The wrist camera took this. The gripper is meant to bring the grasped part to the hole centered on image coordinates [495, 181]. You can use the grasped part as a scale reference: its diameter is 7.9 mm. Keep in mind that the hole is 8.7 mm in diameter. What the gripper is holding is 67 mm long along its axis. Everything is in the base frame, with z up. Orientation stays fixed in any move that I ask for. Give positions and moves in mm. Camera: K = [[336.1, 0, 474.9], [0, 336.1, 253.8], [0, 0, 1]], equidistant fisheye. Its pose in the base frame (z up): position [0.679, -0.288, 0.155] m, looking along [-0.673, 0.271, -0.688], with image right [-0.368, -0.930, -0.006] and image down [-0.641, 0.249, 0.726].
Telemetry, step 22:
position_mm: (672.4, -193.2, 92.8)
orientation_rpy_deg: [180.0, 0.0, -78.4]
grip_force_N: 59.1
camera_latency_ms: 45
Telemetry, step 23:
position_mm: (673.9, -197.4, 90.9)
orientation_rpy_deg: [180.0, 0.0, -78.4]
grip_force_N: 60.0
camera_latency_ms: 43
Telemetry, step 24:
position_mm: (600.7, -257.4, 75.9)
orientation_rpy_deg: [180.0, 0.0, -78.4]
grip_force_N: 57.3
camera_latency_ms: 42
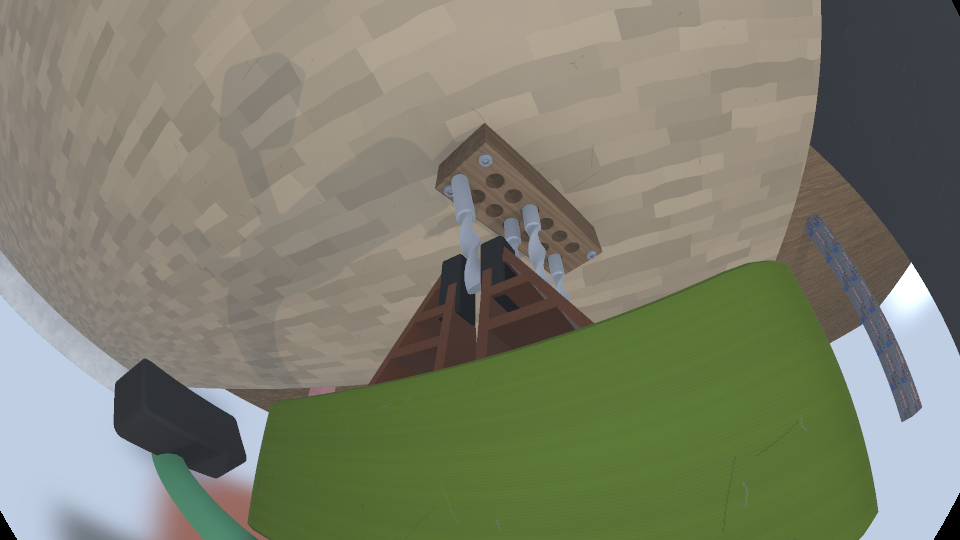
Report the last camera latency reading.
42 ms

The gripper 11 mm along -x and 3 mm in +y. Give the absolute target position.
(589.7, -254.4, 75.9)

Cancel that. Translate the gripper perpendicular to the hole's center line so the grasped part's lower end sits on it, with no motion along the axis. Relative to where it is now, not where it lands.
(-7.1, -15.1, 0.0)

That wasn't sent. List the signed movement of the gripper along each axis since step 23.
(-73.2, -60.0, -15.0)
